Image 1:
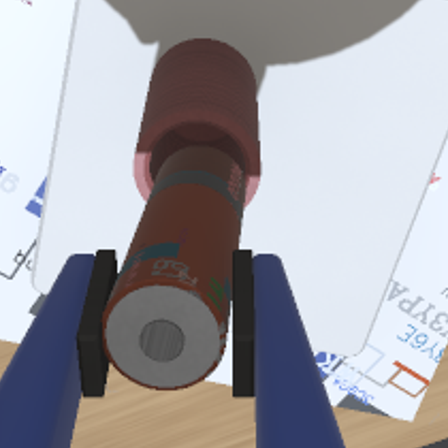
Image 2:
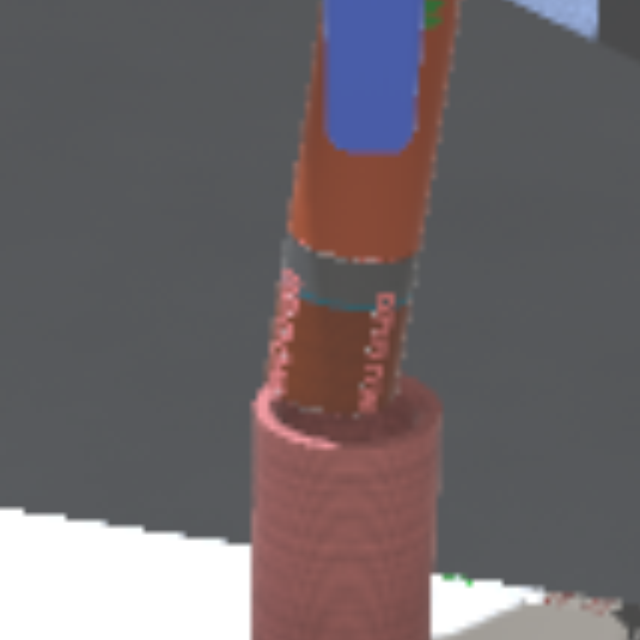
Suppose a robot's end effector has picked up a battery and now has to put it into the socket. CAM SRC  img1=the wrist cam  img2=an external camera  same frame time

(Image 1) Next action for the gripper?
Tilt the battery's rear end 4° right and 6° farther from the camera, pivoting on its tip. Shift the battery 0.8 mm left and 2.0 mm closer to the camera. Then guide it straight in.
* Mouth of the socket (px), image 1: (197, 170)
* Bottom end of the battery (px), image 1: (201, 188)
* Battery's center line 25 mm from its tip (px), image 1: (185, 250)
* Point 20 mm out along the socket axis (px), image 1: (192, 230)
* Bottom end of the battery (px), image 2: (330, 389)
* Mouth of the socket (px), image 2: (348, 406)
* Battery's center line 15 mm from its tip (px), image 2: (350, 261)
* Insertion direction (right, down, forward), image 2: [0.01, 0.84, 0.55]
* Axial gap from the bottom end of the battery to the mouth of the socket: 2.3 mm
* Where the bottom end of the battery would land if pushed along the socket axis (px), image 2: (329, 408)
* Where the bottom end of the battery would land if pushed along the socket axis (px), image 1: (201, 182)
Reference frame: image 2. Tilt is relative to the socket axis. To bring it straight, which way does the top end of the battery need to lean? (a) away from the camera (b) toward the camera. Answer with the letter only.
b
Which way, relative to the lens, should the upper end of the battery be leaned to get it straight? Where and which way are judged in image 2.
Toward the lens
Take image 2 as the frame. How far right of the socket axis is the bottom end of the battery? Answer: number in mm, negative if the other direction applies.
-2.0
